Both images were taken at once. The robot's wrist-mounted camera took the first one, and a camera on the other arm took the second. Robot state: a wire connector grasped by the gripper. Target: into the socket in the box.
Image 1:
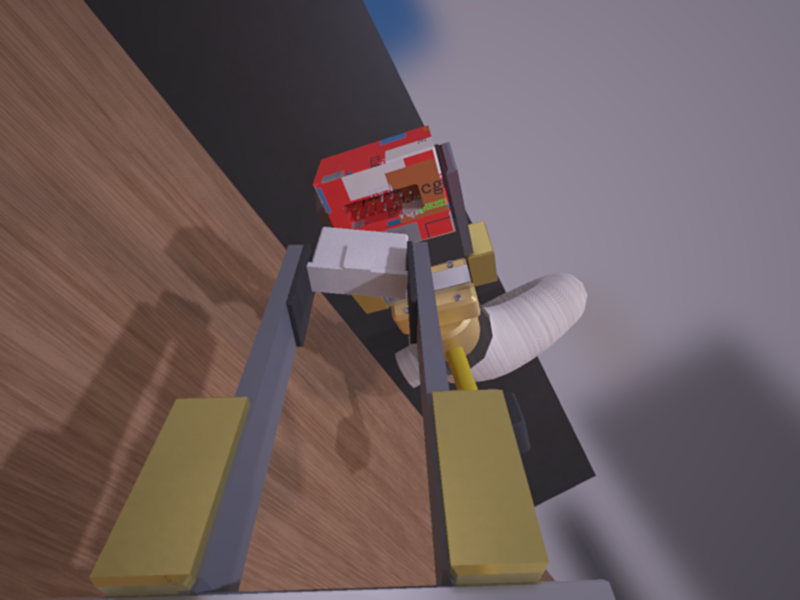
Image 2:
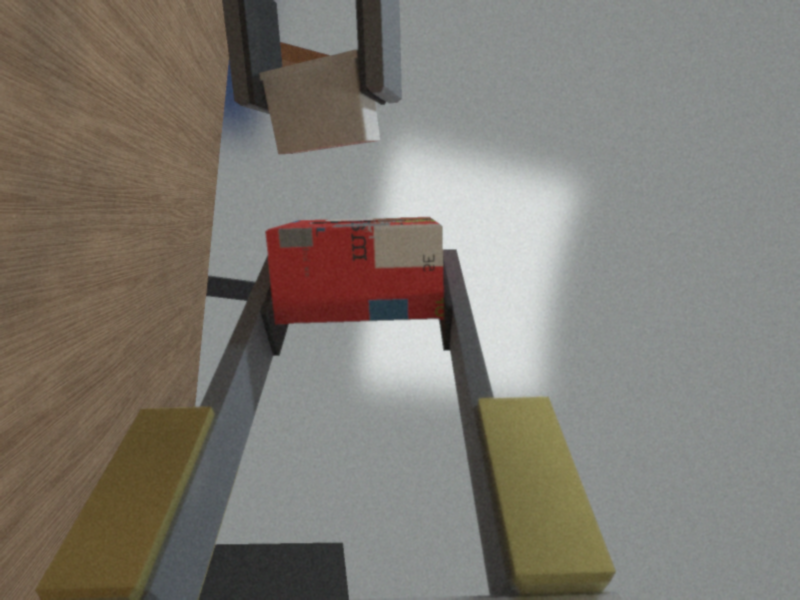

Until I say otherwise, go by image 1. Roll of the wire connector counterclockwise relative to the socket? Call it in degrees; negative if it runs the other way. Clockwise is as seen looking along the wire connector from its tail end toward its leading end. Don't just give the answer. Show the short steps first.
Across its leading end, its midline runs from [322, 238] to [406, 245]
Matched to the socket, that would run from [326, 250] to [405, 232]
So it's rolled about 21° clockwise
Final answer: -21
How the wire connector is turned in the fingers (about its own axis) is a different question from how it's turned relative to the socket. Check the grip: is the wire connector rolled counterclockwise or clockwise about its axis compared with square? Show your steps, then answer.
Across its leading end, its midline runs from [322, 238] to [406, 245]
Square in the fingers, that would run from [323, 241] to [407, 242]
So it's rolled about 5° clockwise
Final answer: clockwise
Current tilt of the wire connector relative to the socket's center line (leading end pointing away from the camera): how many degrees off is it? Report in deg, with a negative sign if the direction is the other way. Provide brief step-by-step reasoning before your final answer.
If it were straight, the wire connector would be seen about 31° from end-on
It's seen about 37° from end-on
Its tail end leans 37 - 31 = 6° away from the camera, so its leading end points towards the camera
Final answer: -6
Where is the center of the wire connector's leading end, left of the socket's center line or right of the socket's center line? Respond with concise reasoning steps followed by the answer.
Leading end at [365, 242], socket at [383, 206]
Gap along the axis ≈ 23.6 mm
Pushed straight in, it lands at [367, 213]
Its miss has a component of 15.8 px left
Scale that way ≈ 2.34 px/mm
Offset = 15.8 / 2.34 = 6.8 mm
Final answer: left
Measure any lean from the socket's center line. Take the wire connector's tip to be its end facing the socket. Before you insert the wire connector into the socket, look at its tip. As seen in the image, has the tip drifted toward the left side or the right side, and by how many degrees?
The right side, 4 degrees
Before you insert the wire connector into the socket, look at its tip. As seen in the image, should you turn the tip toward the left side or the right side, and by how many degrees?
The left side, 4 degrees
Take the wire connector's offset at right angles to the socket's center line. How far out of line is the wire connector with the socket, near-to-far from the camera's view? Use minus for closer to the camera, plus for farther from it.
+3.7 mm
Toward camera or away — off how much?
3.7 mm away from the camera.
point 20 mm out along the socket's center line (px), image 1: [383, 230]
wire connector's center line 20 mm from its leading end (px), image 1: [358, 276]
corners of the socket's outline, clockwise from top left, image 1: [341, 205], [417, 183], [424, 208], [352, 229]
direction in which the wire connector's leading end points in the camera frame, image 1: [0.05, -0.70, 0.71]
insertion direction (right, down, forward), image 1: [-0.02, -0.63, 0.78]
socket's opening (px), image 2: [356, 221]
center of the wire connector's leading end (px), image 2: [328, 147]
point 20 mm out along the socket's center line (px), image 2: [353, 159]
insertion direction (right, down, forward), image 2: [0.03, 0.97, 0.25]
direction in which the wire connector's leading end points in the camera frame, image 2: [0.12, 0.94, 0.33]
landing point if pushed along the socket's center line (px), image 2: [333, 222]
